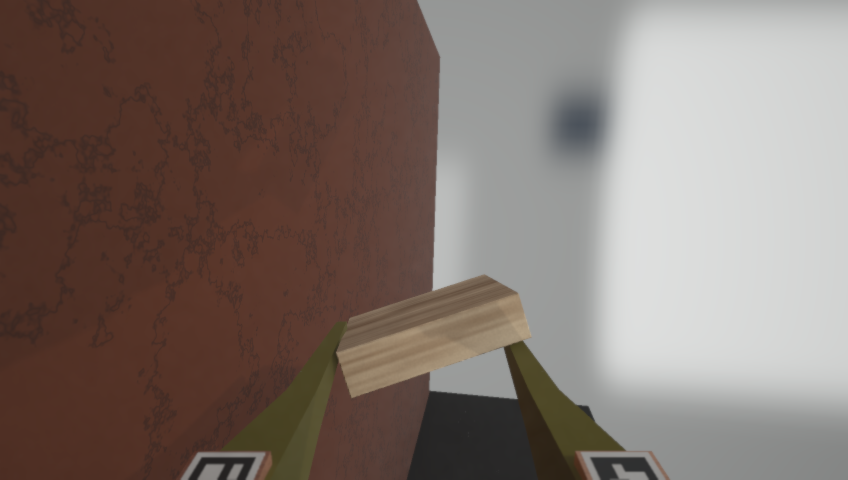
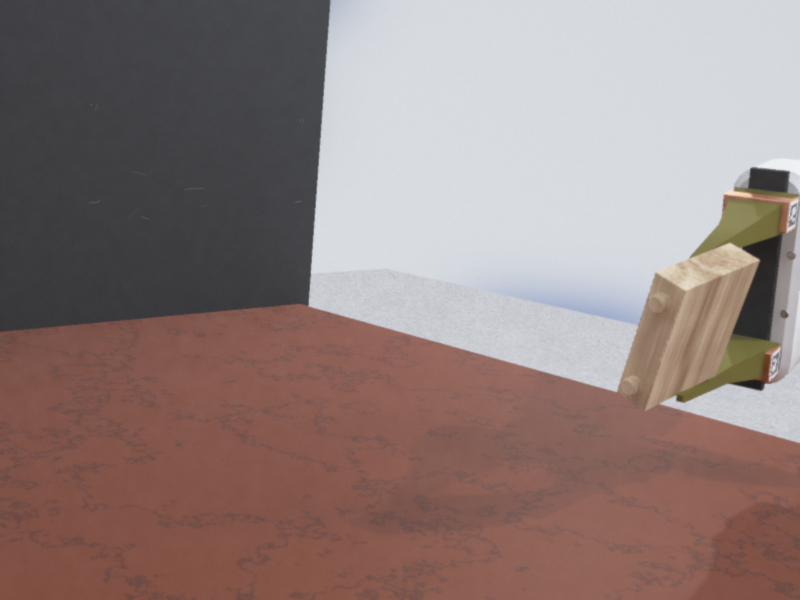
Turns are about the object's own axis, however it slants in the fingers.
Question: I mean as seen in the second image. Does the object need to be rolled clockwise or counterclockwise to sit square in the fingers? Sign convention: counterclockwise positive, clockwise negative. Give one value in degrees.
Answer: +17
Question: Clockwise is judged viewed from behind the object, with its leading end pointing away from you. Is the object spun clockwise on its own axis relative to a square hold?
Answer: No
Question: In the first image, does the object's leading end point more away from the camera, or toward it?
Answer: Away
